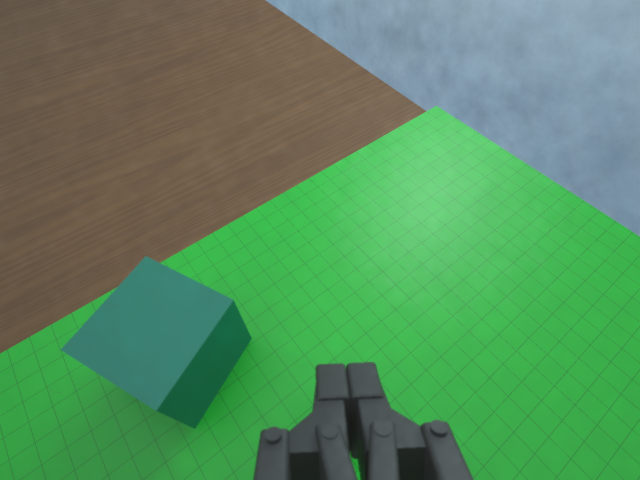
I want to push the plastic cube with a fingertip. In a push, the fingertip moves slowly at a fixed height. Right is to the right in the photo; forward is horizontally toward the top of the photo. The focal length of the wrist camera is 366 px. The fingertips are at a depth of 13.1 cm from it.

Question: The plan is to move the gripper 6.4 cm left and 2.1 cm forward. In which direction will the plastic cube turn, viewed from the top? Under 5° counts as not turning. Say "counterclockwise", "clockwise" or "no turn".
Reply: no turn

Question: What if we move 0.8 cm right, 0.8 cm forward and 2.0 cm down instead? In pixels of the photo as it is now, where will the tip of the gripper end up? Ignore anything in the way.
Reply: (361, 381)
